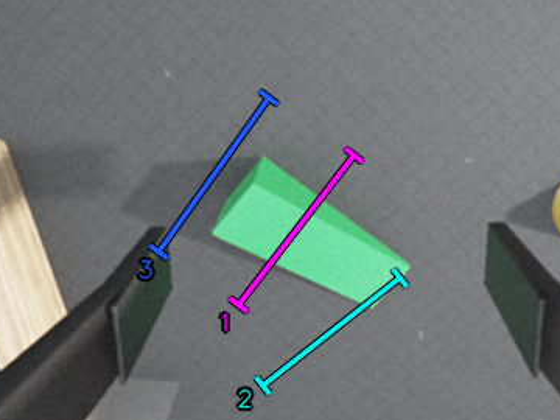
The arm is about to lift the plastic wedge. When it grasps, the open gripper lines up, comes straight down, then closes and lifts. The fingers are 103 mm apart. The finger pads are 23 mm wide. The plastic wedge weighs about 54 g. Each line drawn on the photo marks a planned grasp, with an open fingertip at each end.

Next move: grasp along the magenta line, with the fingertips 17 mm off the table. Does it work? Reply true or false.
true
